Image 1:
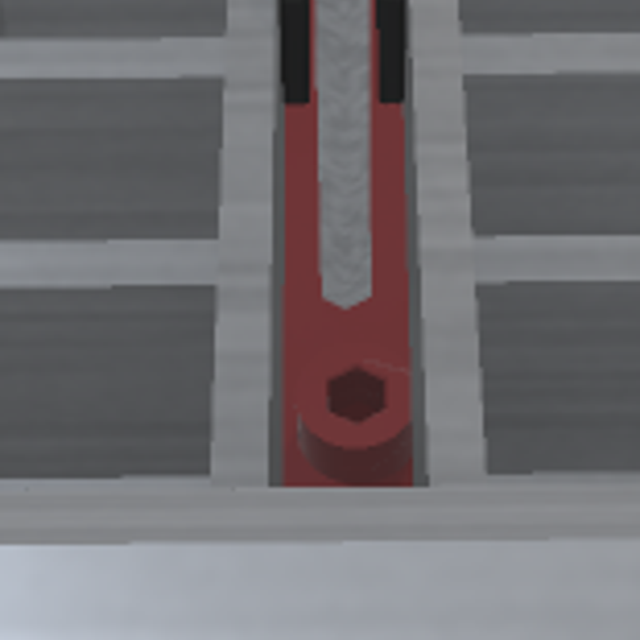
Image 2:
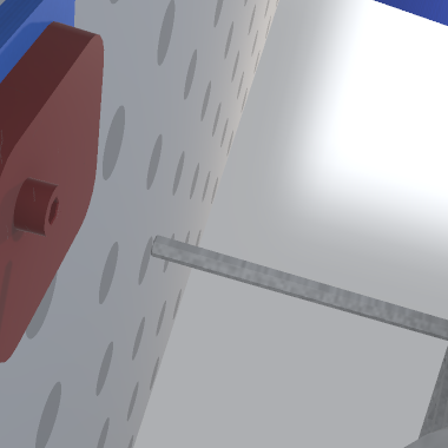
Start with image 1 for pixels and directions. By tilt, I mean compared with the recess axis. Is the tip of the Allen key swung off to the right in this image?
No.
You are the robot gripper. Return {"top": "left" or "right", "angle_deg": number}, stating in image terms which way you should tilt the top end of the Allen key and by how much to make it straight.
{"top": "left", "angle_deg": 2}
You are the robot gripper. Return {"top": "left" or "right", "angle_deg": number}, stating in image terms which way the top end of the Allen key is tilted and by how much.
{"top": "right", "angle_deg": 2}
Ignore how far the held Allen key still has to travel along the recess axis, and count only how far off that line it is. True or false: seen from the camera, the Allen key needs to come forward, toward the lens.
False
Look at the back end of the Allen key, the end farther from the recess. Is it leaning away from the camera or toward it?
Toward it
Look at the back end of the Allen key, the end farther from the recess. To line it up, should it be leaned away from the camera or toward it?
Away
